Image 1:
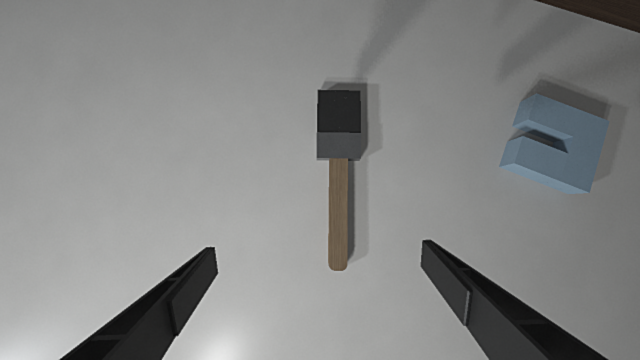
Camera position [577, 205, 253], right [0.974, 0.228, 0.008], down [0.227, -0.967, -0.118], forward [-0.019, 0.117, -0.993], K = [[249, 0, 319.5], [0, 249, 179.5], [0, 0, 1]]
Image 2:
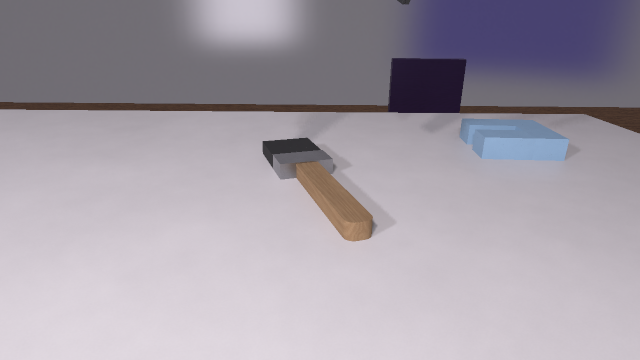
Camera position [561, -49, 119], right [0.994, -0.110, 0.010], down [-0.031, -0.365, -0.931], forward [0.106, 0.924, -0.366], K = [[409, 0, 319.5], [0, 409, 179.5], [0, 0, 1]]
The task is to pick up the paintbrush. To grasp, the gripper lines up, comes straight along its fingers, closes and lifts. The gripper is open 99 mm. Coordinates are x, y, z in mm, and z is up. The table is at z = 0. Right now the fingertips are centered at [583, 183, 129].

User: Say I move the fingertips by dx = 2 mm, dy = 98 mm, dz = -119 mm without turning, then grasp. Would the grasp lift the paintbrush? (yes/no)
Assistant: yes

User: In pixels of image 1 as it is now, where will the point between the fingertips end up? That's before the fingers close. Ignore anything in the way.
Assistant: [343, 137]

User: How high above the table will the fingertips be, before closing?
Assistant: 10 mm

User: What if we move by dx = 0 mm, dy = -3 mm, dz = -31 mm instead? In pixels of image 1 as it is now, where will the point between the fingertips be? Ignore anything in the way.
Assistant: [318, 252]

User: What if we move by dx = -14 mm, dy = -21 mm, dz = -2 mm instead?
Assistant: [281, 293]

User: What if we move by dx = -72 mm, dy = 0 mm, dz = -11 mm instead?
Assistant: [189, 221]

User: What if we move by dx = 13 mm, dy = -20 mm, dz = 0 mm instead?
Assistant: [337, 306]

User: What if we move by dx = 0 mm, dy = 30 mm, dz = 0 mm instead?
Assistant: [333, 196]

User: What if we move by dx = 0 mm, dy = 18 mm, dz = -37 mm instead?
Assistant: [325, 217]

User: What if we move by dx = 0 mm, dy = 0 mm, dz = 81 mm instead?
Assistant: [322, 349]

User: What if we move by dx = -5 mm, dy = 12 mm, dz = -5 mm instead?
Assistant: [314, 228]
